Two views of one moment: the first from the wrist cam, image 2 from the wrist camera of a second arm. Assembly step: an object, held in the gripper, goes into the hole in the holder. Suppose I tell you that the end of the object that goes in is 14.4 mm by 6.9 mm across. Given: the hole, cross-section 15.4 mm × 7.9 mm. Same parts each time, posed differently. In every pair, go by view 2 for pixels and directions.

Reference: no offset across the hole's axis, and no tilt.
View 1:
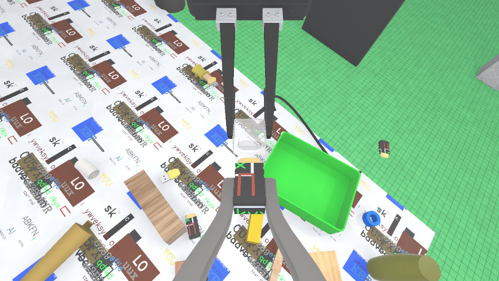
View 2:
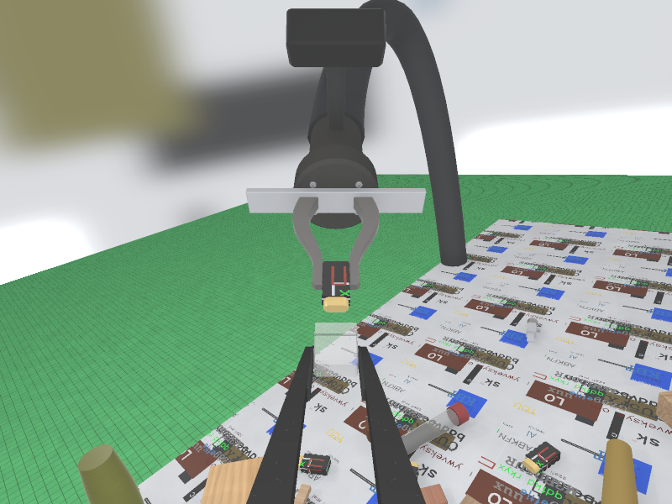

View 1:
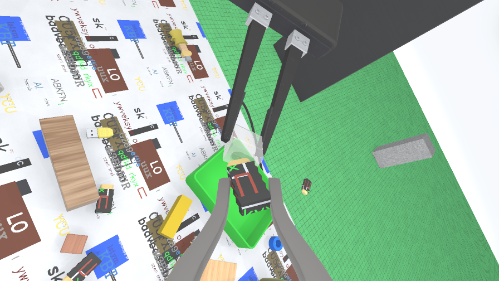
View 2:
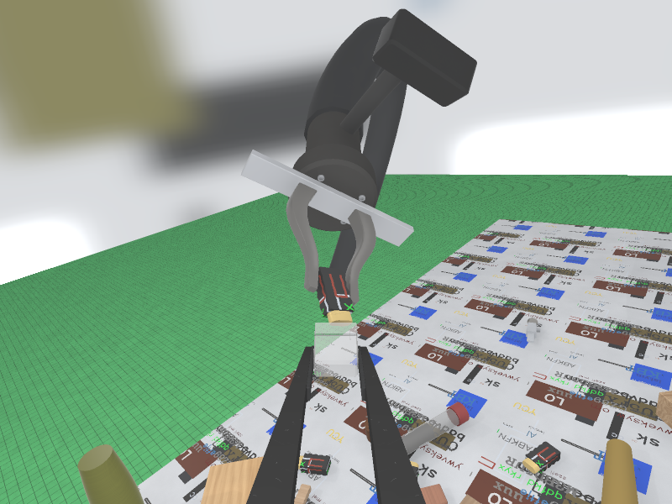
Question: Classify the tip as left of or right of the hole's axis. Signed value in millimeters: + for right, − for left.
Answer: 2.9
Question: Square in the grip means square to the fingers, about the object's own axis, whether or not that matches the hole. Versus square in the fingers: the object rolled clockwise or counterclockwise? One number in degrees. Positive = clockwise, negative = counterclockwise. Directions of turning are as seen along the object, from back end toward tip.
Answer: 0
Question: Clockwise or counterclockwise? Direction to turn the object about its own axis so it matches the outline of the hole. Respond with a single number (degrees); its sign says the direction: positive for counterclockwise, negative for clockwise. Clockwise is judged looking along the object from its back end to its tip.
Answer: -30
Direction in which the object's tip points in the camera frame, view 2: [0.24, 0.80, -0.55]
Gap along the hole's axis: 4.8 mm

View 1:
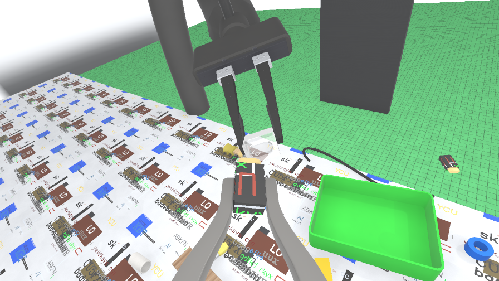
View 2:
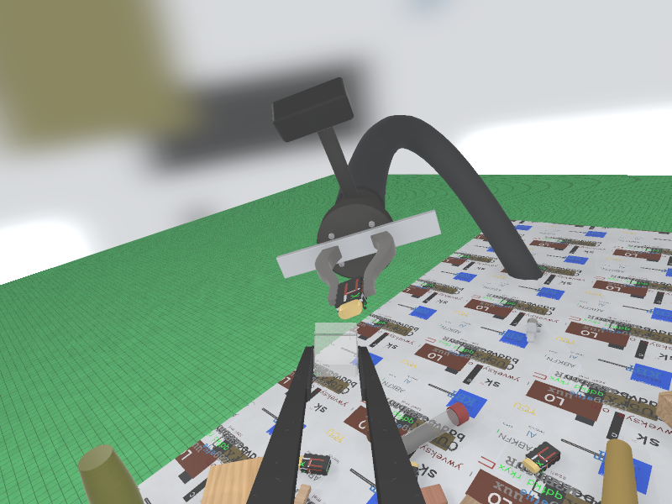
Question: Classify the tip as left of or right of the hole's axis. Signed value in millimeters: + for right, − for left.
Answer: 8.0
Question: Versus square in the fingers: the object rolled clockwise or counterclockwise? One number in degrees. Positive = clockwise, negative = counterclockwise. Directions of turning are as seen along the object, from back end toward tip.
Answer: 7
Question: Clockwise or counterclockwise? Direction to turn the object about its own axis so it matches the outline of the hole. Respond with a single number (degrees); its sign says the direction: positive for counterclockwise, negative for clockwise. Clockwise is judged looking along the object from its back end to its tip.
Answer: 27
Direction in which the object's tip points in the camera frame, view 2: [-0.08, 0.38, -0.92]
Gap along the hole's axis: 12.8 mm

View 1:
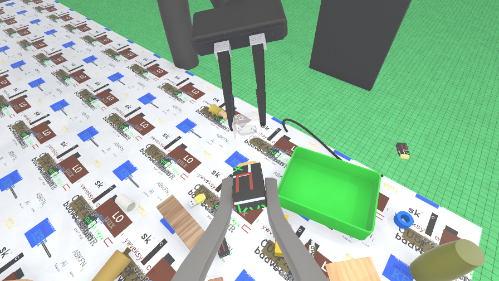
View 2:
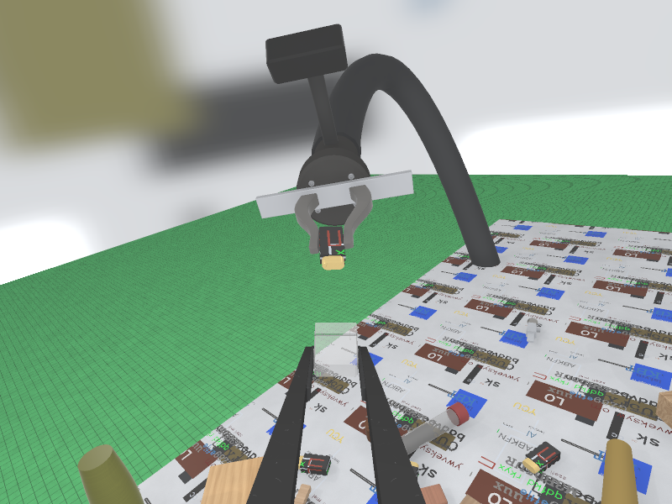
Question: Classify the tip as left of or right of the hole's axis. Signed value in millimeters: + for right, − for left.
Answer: -1.7
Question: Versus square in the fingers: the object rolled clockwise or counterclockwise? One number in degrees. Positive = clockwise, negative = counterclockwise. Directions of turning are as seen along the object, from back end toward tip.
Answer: -12
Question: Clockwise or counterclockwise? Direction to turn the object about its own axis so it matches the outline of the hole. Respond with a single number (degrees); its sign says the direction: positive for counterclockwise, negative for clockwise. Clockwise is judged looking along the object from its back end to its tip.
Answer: -1
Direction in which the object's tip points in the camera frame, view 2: [0.06, 0.69, -0.72]
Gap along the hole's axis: 50.2 mm

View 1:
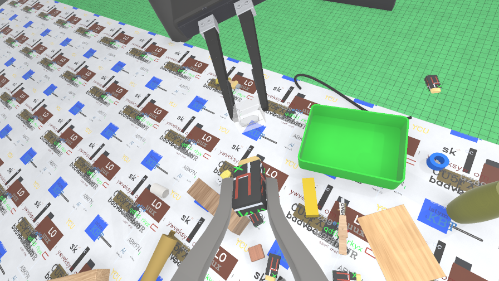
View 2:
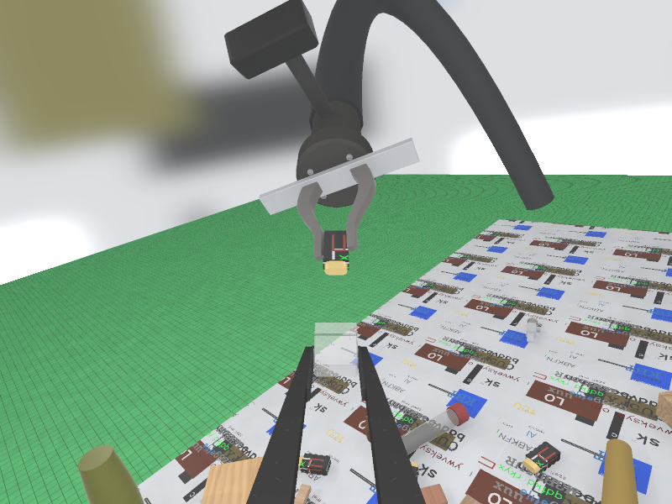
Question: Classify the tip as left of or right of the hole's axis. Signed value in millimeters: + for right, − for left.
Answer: 0.0
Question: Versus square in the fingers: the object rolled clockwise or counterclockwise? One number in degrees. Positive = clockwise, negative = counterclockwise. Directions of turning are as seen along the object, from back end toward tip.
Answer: -24
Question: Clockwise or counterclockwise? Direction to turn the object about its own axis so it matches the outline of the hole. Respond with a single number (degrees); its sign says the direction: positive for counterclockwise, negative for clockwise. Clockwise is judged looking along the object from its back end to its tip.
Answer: 0
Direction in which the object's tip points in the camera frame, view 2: [0.00, 0.69, -0.72]
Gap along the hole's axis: 43.9 mm
